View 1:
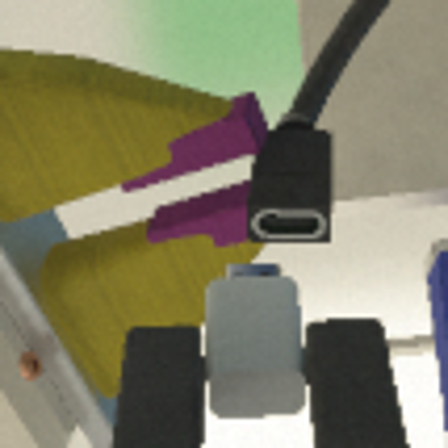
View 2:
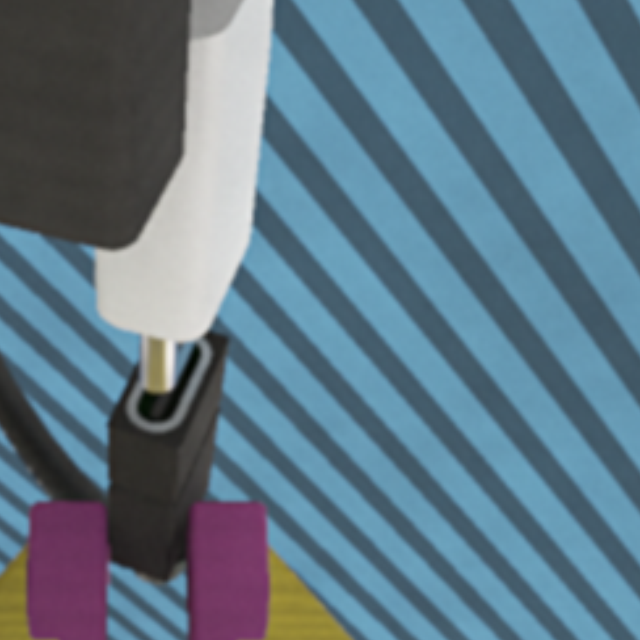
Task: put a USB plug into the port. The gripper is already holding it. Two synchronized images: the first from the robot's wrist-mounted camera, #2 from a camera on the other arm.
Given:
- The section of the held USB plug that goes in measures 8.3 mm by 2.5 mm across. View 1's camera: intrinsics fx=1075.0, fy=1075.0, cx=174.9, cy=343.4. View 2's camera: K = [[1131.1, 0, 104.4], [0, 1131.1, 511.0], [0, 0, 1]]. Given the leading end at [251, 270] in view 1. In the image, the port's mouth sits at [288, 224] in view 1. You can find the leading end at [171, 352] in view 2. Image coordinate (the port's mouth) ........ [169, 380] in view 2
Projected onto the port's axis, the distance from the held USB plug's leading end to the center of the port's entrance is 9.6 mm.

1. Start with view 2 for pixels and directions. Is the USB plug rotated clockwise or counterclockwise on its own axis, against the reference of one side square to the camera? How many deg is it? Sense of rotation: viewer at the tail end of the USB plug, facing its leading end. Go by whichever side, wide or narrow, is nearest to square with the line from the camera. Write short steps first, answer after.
Across its leading end, its midline runs from [154, 348] to [188, 357]
Square to the camera, that would run from [153, 352] to [189, 353]
So it's rolled about 17° clockwise
=> clockwise, 17°
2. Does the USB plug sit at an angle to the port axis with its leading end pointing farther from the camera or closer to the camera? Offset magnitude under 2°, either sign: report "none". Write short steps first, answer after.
Leading end at [171, 352]
10 mm back along its center line: [176, 240]
If it were straight, that would be at [178, 251]
The difference has a component of 11.6 px farther from the camera
At about 11.88 px/mm, that's 11.6 / 11.88 = 1.0 mm
Its tail end leans asin(1.0 / 10) = 6° that way, so its leading end points closer to the camera
=> closer
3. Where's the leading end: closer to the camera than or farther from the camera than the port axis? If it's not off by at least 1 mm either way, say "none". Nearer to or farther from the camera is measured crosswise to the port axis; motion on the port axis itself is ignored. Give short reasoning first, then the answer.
View 2: leading end at [171, 352], port at [169, 380]
View 1: leading end at [251, 270], port at [288, 224]
Let g be the gap along the axis, d the offset away from view 2's camera, and s the offset to the right in view 2
s ≈ 0.0 mm
In view 2 it looks 1.9 mm out along the axis: 0.61 g + 0.8 d = 1.9
In view 1 it looks 6.6 mm out along the axis: 0.53 g - 0.3 d + 0.79 s = 6.6
Solving: g = 9.6 mm, d = -5.0 mm
=> closer
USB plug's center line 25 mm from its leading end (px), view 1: [255, 382]
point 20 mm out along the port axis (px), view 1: [282, 308]
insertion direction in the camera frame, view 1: [0.12, -0.62, 0.78]
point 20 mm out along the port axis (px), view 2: [182, 190]
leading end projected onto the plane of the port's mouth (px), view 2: [166, 431]
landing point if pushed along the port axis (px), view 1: [255, 232]
